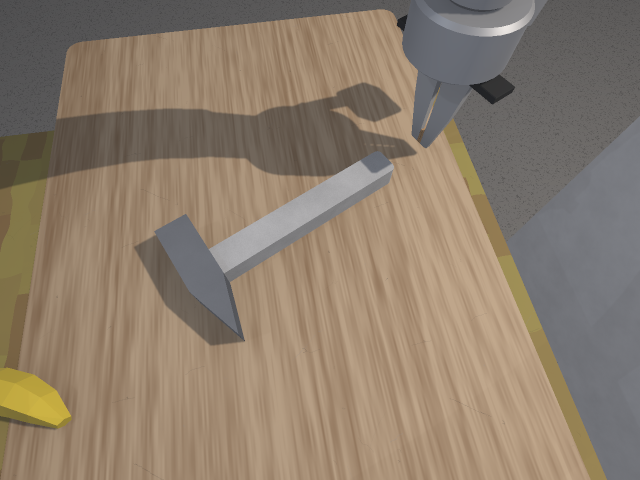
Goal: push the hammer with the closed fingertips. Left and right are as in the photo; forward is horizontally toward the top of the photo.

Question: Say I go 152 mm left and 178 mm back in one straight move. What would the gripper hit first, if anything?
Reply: The hammer
